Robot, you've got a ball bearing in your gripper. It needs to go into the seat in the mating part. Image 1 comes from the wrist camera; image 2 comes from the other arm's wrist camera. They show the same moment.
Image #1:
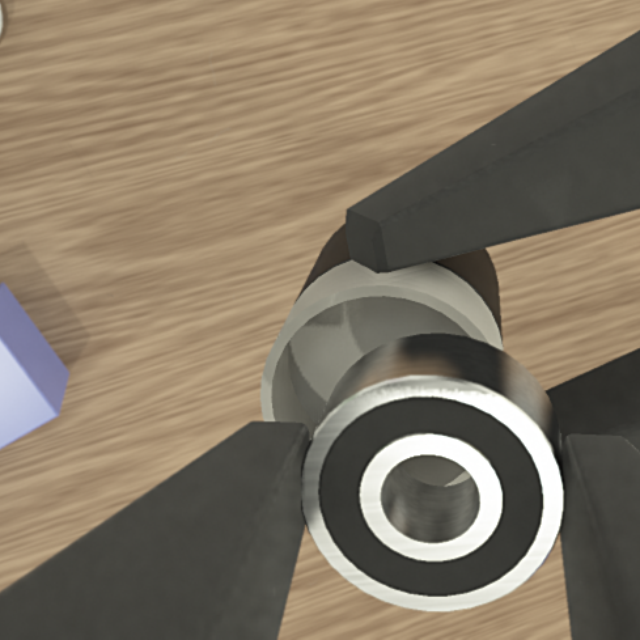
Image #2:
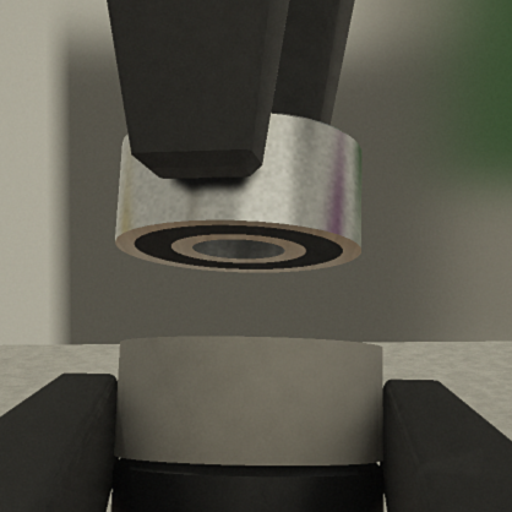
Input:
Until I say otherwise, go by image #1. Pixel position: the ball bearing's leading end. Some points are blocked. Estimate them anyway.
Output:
(440, 445)
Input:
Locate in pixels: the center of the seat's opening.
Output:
(383, 401)
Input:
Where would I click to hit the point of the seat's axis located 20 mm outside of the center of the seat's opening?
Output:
(368, 472)
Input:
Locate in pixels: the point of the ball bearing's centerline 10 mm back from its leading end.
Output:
(433, 484)
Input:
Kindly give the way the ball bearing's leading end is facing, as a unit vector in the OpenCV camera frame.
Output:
[0.07, -0.29, 0.95]
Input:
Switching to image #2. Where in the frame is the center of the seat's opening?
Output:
(251, 345)
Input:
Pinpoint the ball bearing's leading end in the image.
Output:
(238, 249)
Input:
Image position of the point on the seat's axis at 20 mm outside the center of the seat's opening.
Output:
(254, 201)
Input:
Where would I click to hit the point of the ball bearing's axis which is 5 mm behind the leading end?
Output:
(240, 212)
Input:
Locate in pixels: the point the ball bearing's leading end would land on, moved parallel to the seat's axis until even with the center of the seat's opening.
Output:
(236, 341)
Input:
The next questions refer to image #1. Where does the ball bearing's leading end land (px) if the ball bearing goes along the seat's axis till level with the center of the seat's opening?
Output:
(442, 405)
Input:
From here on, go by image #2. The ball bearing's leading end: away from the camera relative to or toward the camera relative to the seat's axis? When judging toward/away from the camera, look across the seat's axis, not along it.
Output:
Toward
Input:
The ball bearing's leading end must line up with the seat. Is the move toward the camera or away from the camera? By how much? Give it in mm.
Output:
8 mm away
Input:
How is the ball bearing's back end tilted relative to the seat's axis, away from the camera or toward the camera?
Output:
Away
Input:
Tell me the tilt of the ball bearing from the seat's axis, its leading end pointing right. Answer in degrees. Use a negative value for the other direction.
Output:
-0.7
